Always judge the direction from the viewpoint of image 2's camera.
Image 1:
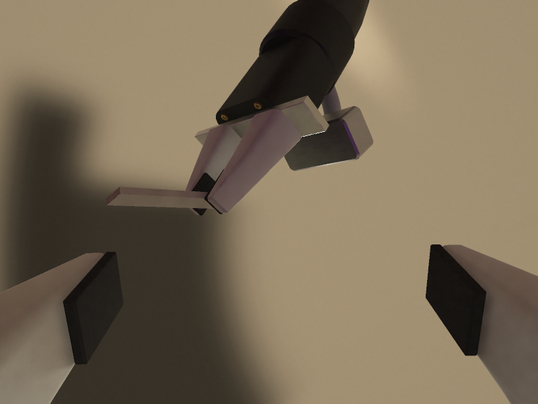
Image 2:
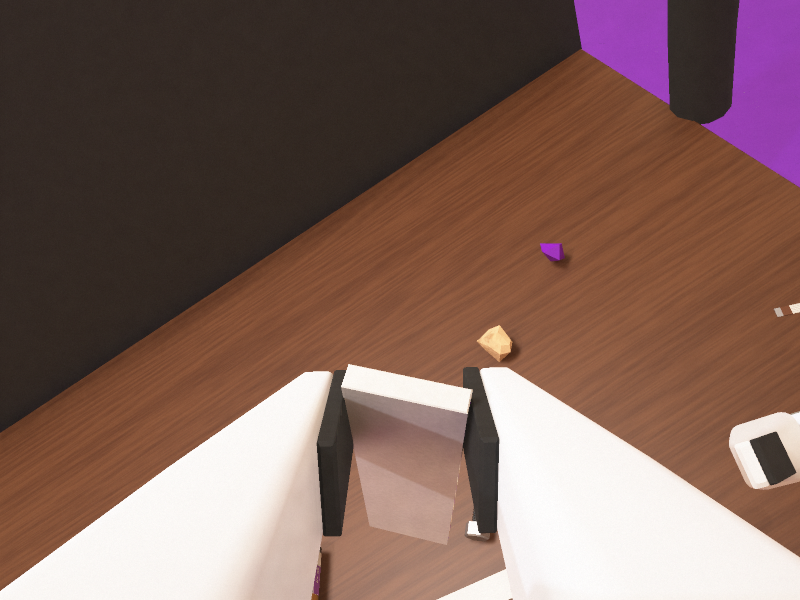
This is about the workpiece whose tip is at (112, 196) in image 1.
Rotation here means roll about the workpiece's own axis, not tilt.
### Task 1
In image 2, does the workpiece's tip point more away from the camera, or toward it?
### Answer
away
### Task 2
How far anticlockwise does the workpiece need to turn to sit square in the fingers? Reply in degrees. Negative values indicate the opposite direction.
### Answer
15
